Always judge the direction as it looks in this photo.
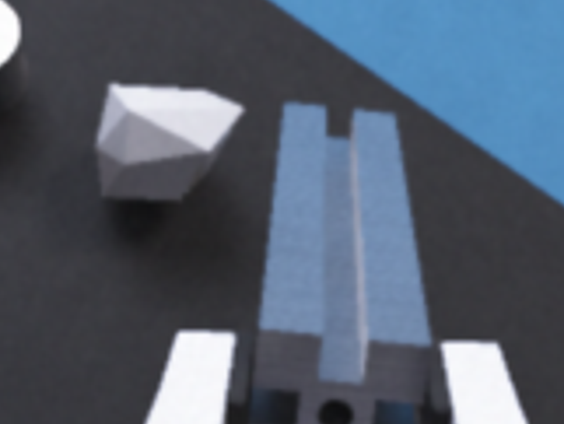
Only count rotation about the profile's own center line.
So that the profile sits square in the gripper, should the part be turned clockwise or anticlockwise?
Anticlockwise
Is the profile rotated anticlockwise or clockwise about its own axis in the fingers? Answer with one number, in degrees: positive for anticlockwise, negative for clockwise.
-4.0
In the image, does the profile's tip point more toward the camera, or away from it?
Away
